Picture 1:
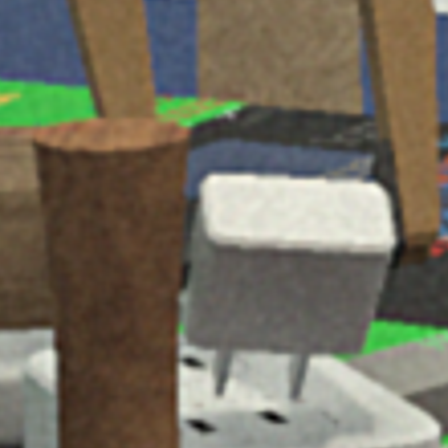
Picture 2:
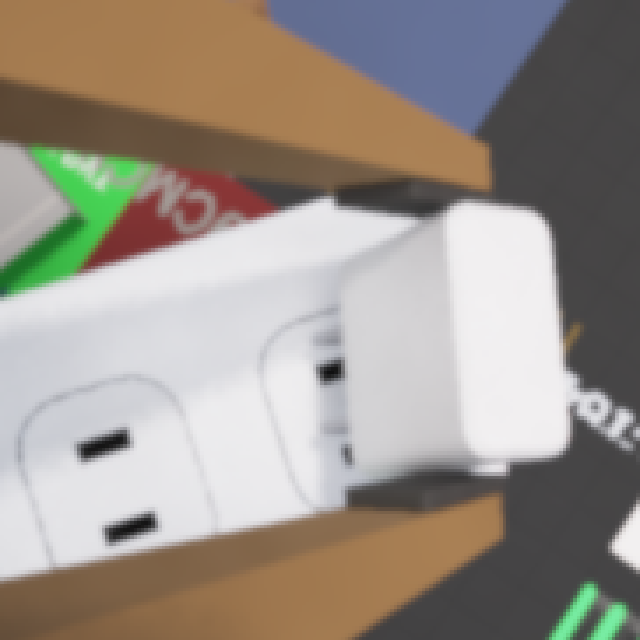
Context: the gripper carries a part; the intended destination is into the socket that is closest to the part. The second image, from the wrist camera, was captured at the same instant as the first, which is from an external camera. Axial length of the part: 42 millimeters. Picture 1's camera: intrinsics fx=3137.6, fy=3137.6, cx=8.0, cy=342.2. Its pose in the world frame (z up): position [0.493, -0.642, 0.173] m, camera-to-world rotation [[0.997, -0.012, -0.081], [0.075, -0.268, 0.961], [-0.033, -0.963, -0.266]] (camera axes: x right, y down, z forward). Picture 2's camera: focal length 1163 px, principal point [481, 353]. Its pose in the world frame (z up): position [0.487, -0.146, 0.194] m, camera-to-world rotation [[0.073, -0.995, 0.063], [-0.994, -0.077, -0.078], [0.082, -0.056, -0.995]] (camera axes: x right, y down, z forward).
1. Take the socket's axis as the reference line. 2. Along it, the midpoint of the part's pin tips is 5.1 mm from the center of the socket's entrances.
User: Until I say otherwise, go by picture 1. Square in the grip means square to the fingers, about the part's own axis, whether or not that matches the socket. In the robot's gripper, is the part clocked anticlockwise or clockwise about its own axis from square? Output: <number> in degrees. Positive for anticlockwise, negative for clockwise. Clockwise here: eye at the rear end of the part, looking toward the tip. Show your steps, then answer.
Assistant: Across its tip, its midline runs from [213, 383] to [297, 387]
Square in the fingers, that would run from [213, 385] to [296, 385]
So it's rolled about 3° clockwise
=> -3
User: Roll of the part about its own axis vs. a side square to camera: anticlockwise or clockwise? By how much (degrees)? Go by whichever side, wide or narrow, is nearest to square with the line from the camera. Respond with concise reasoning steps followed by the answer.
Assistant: Across its tip, its midline runs from [213, 383] to [297, 387]
Square to the camera, that would run from [213, 375] to [296, 396]
So it's rolled about 15° anticlockwise
=> 15° anticlockwise
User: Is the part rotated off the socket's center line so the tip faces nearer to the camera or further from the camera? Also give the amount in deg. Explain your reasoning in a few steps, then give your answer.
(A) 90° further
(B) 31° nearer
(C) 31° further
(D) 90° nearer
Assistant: If it were straight, the part would be seen about 74° from end-on
It's seen about 43° from end-on
Its rear end leans 74 - 43 = 31° nearer to the camera, so its tip points further from the camera
=> C
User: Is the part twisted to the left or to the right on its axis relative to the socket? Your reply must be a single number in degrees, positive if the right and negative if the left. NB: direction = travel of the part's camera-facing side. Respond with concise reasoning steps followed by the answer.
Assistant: Across its tip, its midline runs from [213, 383] to [297, 387]
Matched to the socket, that would run from [215, 392] to [294, 379]
So it's rolled about 16° to the left
=> -16
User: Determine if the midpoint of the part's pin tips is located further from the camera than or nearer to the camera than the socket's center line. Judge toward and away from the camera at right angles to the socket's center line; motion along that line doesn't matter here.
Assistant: further
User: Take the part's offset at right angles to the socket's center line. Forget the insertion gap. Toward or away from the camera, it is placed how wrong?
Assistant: Too far away from the camera
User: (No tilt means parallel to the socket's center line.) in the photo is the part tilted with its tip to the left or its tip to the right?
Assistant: left
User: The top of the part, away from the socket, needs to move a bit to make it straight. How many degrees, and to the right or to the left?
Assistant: 10° to the left
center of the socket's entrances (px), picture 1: [236, 421]
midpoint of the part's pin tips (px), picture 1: [255, 385]
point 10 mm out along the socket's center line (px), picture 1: [236, 363]
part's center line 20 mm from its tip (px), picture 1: [275, 304]
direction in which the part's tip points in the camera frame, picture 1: [-0.11, 0.67, 0.74]
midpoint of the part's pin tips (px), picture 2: [332, 385]
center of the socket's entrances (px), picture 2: [356, 408]
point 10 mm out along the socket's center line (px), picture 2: [354, 407]
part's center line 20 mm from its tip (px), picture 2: [408, 361]
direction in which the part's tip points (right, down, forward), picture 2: [-0.60, 0.18, 0.78]
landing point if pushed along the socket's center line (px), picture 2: [334, 386]
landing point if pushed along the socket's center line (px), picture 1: [255, 415]
